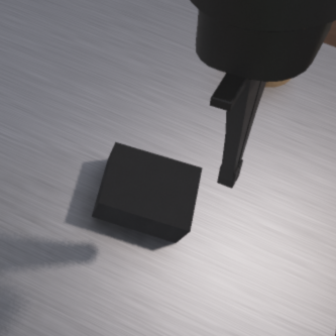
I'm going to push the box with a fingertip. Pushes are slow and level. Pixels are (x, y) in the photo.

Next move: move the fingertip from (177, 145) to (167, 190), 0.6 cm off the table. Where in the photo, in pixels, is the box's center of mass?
(145, 192)

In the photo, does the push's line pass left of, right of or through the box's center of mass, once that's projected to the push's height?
Right of it

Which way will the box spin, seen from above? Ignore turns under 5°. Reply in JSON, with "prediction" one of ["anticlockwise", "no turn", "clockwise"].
{"prediction": "clockwise"}
